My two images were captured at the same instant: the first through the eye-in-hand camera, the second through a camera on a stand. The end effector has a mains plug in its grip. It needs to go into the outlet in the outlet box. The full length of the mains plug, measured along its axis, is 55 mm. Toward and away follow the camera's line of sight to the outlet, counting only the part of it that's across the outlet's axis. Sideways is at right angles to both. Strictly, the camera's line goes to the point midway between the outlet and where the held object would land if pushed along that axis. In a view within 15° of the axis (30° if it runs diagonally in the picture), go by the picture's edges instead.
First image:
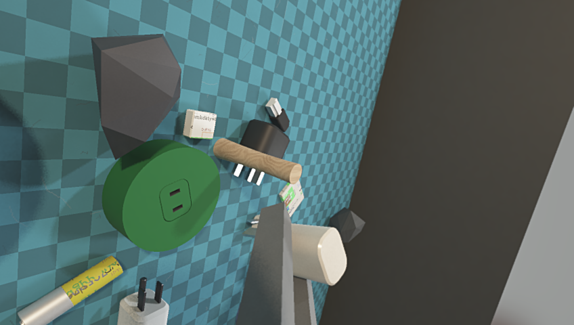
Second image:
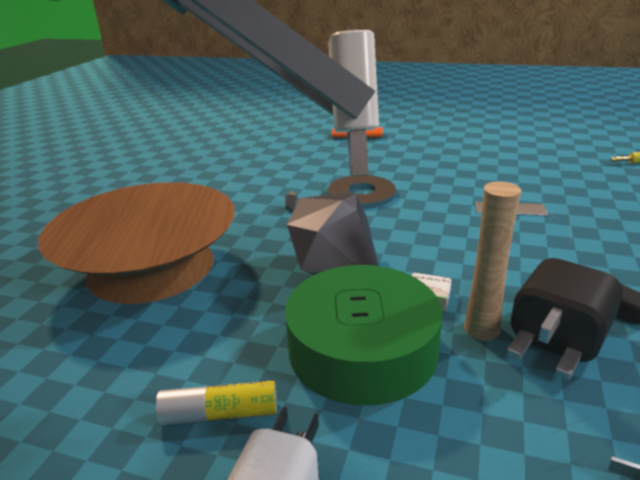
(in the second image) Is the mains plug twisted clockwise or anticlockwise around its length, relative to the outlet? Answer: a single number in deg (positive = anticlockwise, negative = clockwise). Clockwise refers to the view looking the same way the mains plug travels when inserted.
+3

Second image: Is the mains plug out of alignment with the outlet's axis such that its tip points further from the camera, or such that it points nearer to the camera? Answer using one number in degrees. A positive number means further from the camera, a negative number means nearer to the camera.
-21

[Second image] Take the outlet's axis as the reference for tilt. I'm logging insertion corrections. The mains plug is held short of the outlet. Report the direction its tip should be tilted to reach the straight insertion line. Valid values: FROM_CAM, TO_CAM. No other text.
FROM_CAM

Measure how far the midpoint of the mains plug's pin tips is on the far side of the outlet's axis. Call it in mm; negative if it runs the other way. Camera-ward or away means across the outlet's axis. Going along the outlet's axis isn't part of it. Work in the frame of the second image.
0.0

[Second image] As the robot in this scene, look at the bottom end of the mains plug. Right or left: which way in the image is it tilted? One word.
right

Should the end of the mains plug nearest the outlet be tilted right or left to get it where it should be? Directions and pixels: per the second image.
left
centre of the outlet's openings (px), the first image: (176, 200)
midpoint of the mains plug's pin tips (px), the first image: (249, 241)
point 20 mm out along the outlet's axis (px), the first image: (195, 210)
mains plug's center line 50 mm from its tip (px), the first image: (324, 254)
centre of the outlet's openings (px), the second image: (359, 306)
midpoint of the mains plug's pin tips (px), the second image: (358, 175)
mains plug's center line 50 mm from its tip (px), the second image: (351, 49)
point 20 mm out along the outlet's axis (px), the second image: (358, 271)
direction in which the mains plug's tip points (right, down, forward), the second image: [0.07, 0.99, 0.15]
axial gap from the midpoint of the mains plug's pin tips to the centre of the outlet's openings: 67.7 mm
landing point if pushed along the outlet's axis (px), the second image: (359, 306)
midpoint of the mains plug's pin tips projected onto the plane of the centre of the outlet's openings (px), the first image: (176, 200)
